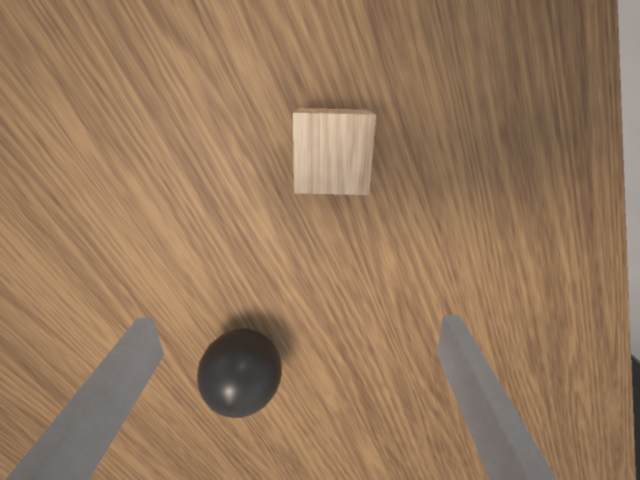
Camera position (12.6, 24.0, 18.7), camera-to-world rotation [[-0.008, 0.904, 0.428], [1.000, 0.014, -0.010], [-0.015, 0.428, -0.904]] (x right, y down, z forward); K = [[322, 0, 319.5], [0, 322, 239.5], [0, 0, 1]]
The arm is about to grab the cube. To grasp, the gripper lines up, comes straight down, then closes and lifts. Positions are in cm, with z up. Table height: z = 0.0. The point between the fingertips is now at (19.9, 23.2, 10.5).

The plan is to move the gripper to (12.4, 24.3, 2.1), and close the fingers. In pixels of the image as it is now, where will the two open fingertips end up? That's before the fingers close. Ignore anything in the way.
(234, 84) and (430, 79)

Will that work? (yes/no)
no

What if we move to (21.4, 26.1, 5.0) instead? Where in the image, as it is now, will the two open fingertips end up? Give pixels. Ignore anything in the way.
(275, 281) and (456, 279)
